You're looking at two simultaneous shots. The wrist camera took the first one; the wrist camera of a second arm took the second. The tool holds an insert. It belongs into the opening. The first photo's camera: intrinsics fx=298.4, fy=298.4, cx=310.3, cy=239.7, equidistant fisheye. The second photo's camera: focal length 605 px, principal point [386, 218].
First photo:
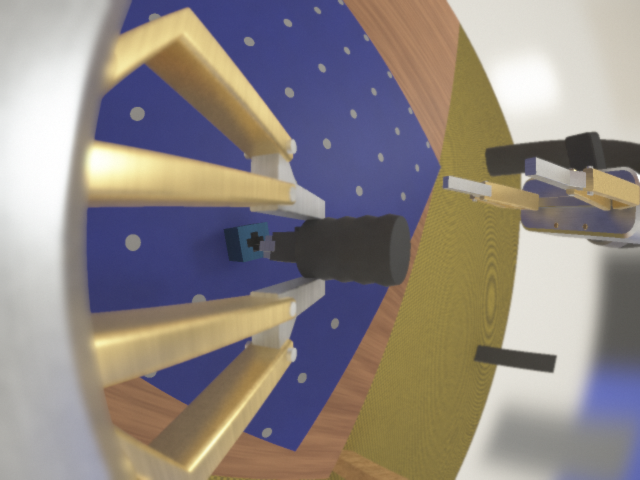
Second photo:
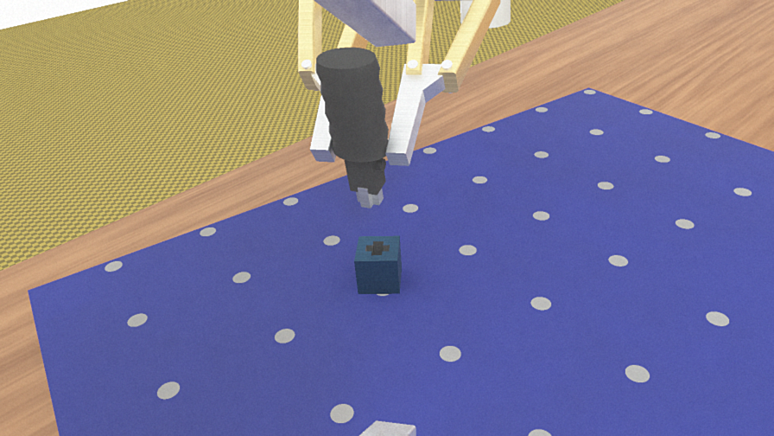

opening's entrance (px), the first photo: [255, 241]
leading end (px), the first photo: [267, 247]
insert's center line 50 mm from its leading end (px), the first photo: [352, 249]
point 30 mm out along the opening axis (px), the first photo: [285, 240]
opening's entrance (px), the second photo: [377, 248]
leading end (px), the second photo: [370, 200]
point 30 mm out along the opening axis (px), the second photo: [372, 193]
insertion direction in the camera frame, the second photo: [0.07, 0.84, 0.54]
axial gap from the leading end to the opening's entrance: 22.4 mm
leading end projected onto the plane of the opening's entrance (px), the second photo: [374, 240]
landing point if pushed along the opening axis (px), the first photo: [246, 247]
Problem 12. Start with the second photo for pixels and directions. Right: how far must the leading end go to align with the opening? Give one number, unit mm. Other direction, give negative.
1.1
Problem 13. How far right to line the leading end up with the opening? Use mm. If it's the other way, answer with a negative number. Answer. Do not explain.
1.1
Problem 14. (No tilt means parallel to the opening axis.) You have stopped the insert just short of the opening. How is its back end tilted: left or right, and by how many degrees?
Left, 3.5°
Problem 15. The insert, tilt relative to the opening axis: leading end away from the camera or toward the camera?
away
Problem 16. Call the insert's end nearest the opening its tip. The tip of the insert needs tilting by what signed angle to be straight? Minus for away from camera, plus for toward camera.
+7.5°
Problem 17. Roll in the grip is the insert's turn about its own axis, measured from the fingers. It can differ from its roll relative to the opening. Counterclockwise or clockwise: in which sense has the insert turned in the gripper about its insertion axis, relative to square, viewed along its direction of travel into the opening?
Clockwise
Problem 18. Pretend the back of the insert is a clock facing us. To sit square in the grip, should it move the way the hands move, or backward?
It should move backward, 8.4°.
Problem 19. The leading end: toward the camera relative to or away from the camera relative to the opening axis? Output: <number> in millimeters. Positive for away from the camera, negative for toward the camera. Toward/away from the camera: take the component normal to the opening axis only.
6.4
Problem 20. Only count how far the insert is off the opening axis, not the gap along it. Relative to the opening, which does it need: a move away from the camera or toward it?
toward
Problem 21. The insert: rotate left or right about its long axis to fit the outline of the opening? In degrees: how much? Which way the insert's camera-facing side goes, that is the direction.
right, 18.9 deg
